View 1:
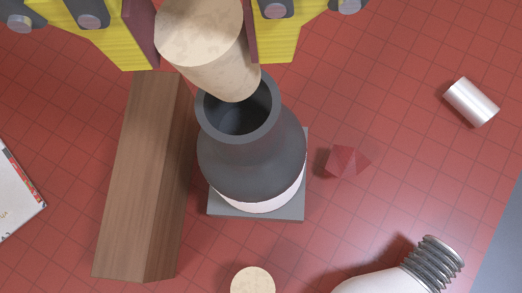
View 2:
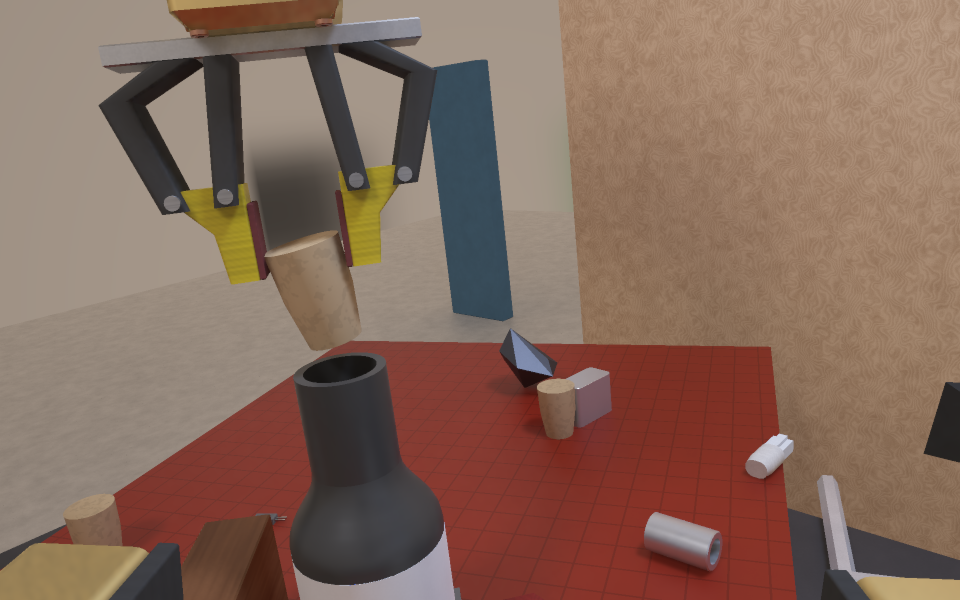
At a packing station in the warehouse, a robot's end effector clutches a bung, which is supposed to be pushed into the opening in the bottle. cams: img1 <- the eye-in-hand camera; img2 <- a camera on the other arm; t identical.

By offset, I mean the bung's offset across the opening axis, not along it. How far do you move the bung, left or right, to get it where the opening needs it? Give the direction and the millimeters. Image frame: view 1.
2 mm left

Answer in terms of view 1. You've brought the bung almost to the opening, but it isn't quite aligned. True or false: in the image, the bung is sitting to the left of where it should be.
False

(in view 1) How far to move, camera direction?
5 mm toward the camera.

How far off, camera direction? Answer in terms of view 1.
5 mm too far from the camera.

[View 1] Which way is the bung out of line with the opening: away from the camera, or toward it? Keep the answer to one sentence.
It is out of line away from the camera.

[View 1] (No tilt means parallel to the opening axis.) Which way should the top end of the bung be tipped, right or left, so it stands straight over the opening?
It should be tipped right.
